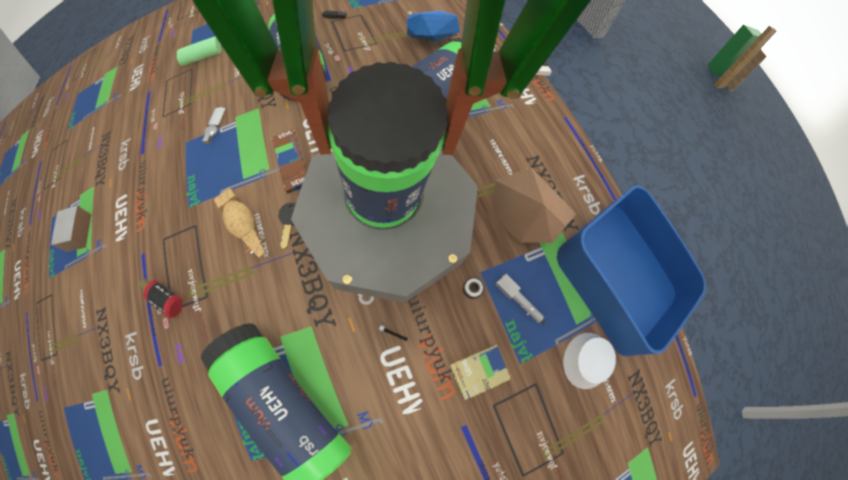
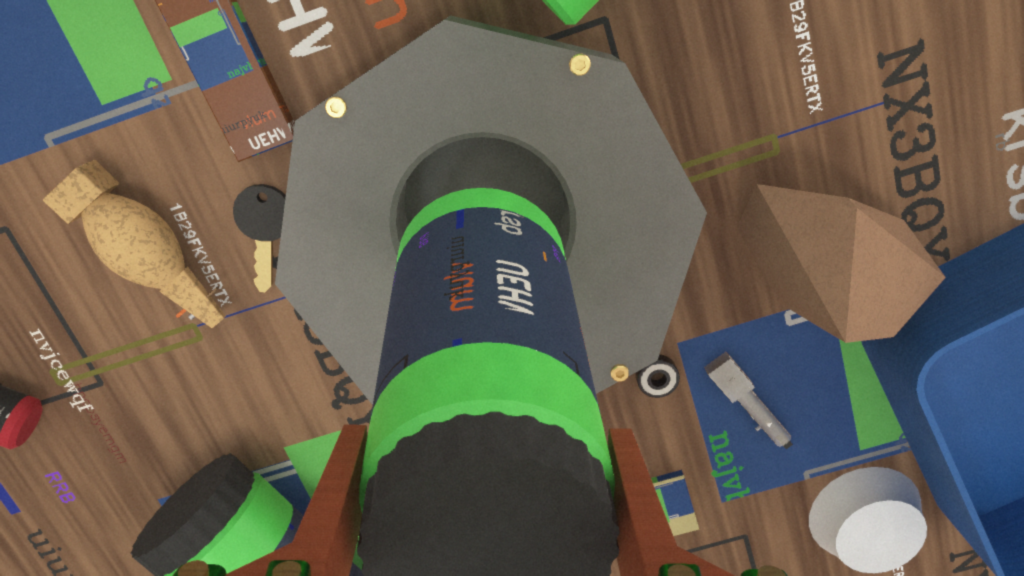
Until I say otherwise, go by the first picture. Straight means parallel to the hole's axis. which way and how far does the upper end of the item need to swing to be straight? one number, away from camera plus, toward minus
+9°
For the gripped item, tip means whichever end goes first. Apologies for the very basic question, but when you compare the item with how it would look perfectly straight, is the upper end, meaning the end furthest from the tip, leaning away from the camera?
No
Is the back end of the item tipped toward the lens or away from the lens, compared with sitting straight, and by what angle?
Toward the lens, 9°
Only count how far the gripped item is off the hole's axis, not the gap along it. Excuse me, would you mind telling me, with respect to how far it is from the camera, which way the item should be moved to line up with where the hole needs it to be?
Farther from the camera
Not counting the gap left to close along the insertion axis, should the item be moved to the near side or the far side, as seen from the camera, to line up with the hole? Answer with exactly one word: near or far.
far
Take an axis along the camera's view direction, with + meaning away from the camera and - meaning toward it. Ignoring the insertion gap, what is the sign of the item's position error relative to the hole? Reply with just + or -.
-
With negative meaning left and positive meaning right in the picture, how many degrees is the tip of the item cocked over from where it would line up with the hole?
-2°
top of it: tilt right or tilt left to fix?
left
